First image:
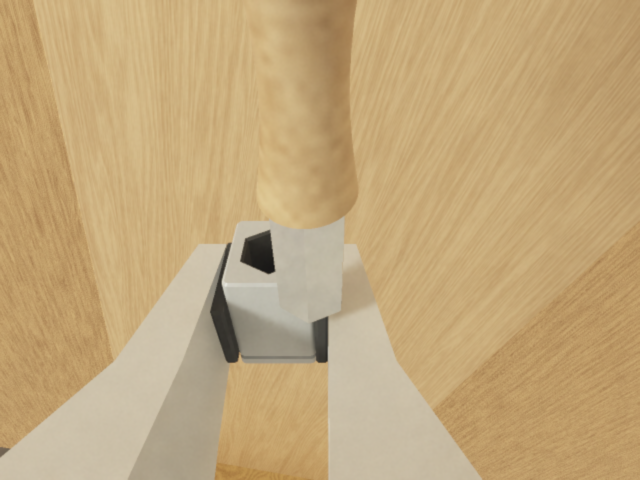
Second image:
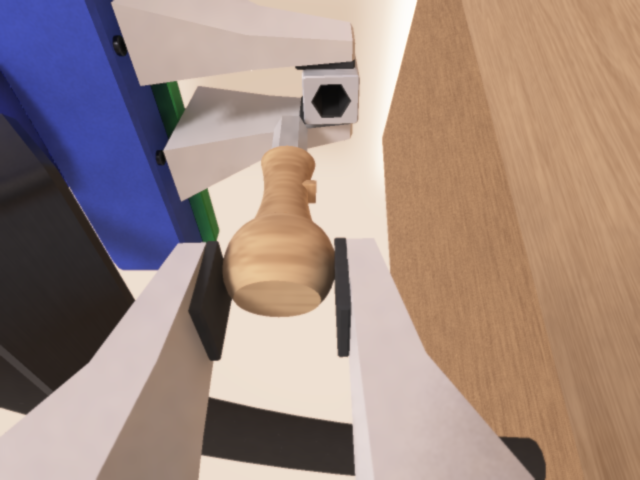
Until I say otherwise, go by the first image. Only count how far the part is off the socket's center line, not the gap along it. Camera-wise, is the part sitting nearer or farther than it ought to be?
nearer

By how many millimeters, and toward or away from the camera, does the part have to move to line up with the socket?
13.0 mm away from the camera.

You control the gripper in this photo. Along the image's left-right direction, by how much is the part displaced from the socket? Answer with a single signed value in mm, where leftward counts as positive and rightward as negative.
-5.6 mm

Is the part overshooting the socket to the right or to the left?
right

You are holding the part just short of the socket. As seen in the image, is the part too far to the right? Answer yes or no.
Yes

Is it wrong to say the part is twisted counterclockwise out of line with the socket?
Yes
